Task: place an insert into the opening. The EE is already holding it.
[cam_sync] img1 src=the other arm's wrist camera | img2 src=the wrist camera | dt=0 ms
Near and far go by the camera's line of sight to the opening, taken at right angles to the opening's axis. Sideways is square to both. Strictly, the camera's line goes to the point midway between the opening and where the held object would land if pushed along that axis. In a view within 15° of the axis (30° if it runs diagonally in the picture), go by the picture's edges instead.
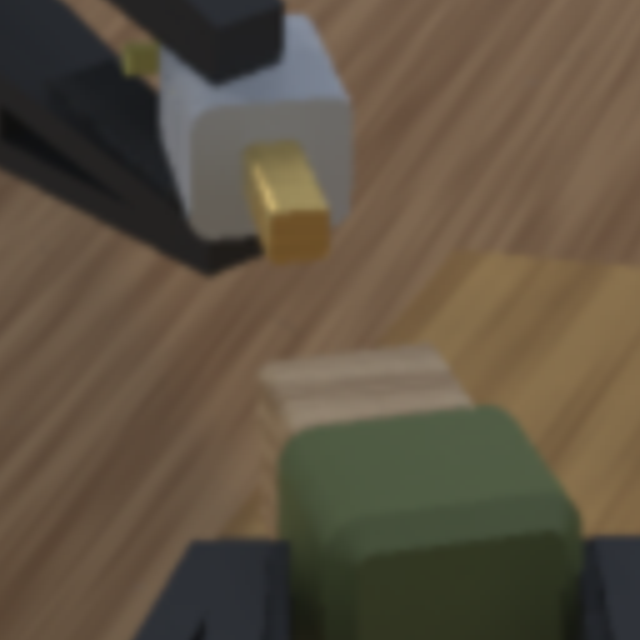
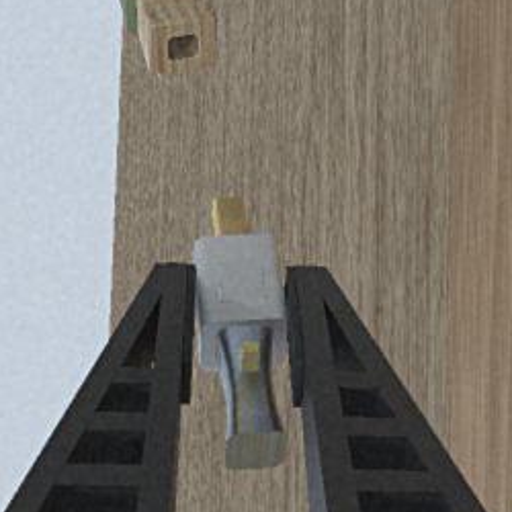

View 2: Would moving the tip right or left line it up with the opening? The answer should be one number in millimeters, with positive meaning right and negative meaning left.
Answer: +1.0
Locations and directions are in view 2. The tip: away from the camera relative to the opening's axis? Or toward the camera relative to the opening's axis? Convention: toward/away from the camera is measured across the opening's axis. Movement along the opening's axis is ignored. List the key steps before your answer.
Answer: View 2: tip at (228, 206), opening at (183, 47)
View 1: tip at (299, 236), opening at (347, 432)
Let g be the gap along the axis, d the offset away from view 2's camera, and s the offset to the right in view 2
s ≈ -1.0 mm
In view 2 it looks 23.4 mm out along the axis: 0.68 g + 0.73 d = 23.4
In view 1 it looks 13.4 mm out along the axis: 0.5 g - 0.54 d - 0.67 s = 13.4
Solving: g = 29.9 mm, d = 4.2 mm
So: away
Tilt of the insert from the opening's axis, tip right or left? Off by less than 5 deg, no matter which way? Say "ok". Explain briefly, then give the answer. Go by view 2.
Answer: Tip at (228, 206)
30 mm back along its center line: (249, 394)
If it were straight, that would be at (285, 386)
The difference has a component of 37.0 px left
At about 8.05 px/mm, that's 37.0 / 8.05 = 4.6 mm
Its rear end leans asin(4.6 / 30) = 9° that way, so its tip points right
So: right
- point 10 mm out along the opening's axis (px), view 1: (307, 362)
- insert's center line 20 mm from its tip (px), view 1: (245, 101)
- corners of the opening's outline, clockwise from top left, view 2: (168, 38), (198, 34), (198, 57), (168, 61)
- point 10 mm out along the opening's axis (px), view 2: (197, 90)
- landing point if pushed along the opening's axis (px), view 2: (183, 67)
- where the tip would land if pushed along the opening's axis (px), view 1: (414, 424)
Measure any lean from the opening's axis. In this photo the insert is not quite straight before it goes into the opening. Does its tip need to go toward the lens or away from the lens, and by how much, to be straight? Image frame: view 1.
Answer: Toward the lens, 7°
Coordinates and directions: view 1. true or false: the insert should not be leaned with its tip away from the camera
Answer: true
